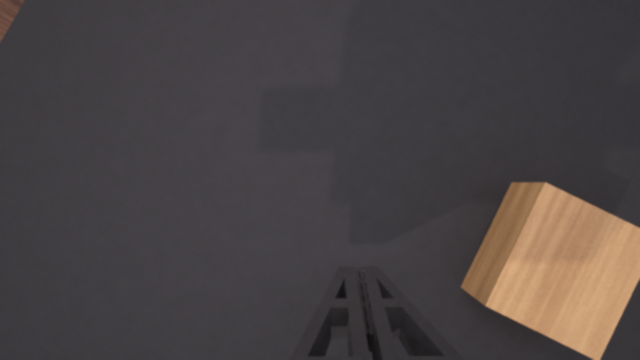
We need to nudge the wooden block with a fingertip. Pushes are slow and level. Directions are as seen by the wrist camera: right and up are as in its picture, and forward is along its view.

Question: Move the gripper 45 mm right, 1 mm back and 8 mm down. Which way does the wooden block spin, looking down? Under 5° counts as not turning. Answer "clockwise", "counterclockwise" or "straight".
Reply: counterclockwise
